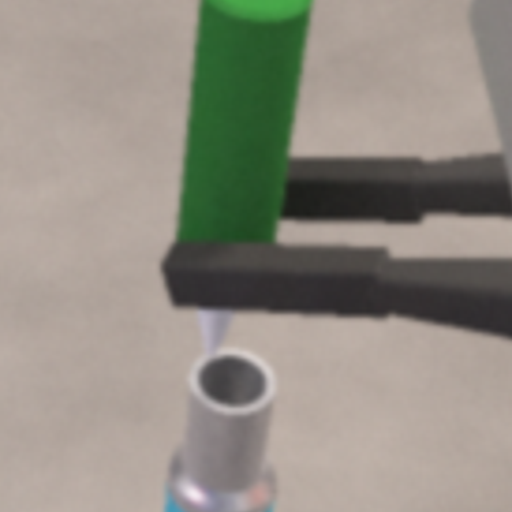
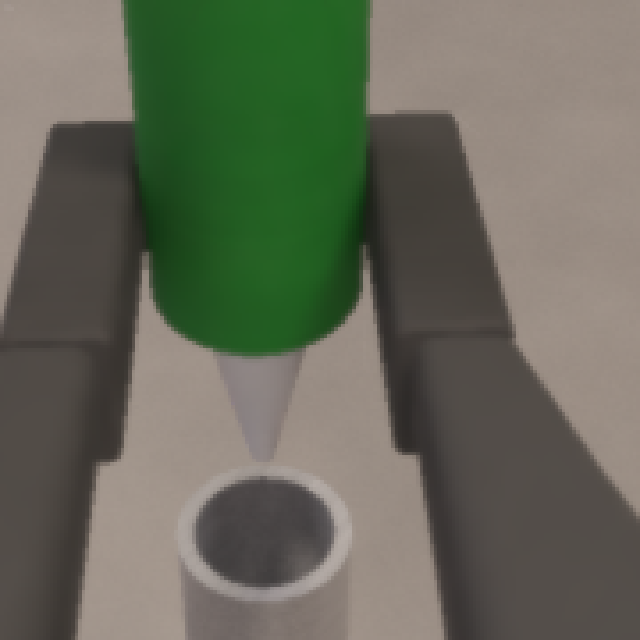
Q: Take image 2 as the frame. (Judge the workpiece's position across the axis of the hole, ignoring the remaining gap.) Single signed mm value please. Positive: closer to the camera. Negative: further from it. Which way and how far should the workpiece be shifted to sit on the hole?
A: 4.6

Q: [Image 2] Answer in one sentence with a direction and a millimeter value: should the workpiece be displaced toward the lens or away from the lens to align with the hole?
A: It should be displaced 4.6 mm toward the lens.

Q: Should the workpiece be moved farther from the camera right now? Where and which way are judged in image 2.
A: No
